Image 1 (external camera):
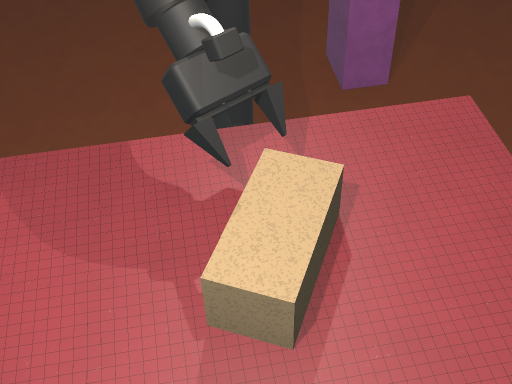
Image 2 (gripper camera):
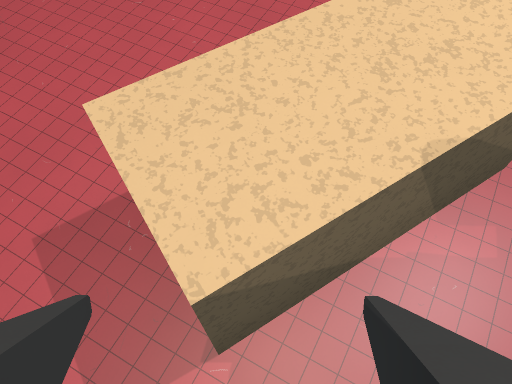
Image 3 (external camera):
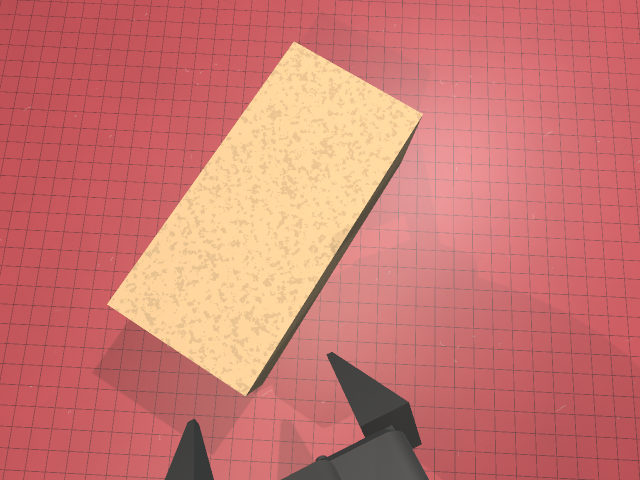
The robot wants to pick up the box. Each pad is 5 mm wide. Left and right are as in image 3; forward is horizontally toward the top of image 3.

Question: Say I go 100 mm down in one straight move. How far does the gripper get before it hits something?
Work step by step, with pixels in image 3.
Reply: Path of the gripper's tip: [262, 388] to [278, 376]
Height above the table: 79 mm to -21 mm
After 78 mm, a finger hits the table at [331, 355].
Answer: About 78 mm
